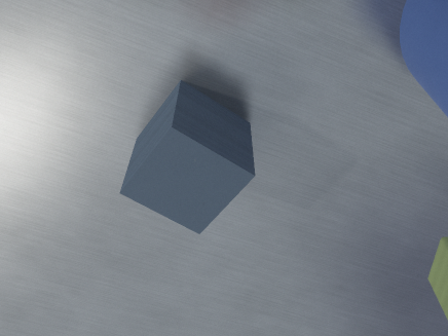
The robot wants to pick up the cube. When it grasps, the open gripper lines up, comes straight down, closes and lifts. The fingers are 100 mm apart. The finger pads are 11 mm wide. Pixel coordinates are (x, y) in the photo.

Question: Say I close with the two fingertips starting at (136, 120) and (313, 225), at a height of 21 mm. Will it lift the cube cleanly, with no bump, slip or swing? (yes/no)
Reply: yes
